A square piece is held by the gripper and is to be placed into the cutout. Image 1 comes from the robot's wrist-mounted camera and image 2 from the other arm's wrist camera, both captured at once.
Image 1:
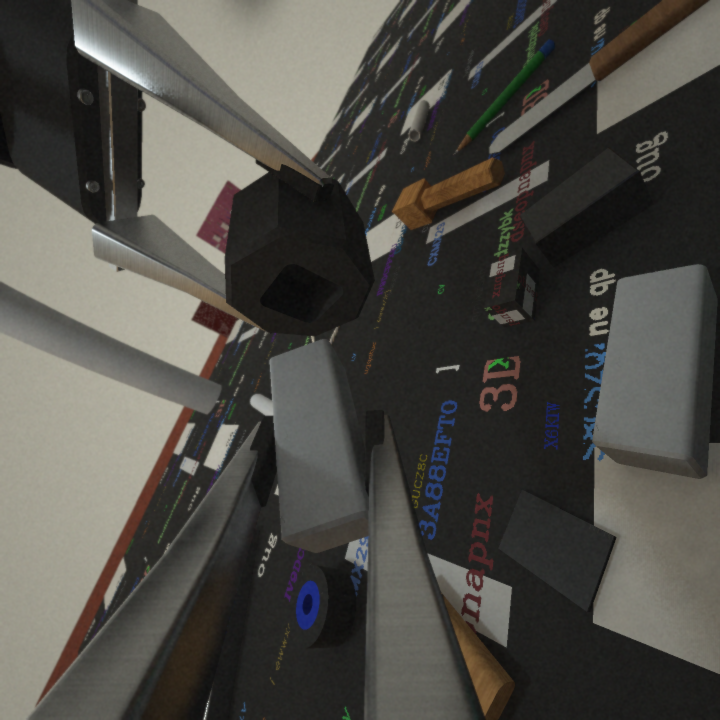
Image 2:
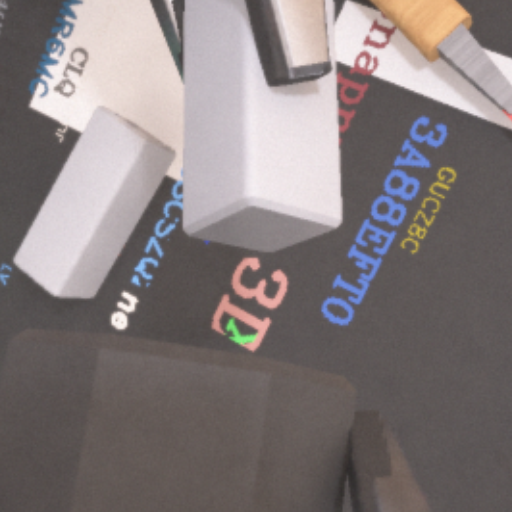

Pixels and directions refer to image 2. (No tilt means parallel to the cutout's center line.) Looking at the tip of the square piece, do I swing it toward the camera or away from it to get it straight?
Away
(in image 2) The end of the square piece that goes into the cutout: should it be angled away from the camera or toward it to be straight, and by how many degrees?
Away from the camera, 3°
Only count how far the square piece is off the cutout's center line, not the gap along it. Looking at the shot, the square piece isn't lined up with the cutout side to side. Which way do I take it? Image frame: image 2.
Left
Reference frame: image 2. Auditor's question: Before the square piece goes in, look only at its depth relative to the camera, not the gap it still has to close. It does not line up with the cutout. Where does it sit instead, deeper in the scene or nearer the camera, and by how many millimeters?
Deeper in the scene, 4 mm
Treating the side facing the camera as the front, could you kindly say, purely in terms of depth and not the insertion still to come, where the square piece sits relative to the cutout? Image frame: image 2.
Behind it
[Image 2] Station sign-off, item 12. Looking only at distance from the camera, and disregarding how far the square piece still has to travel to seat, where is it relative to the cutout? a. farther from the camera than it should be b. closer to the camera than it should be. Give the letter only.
a
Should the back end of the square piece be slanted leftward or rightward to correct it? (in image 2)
It should be slanted rightward.
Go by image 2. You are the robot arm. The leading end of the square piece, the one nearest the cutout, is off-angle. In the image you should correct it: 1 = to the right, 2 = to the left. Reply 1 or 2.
2
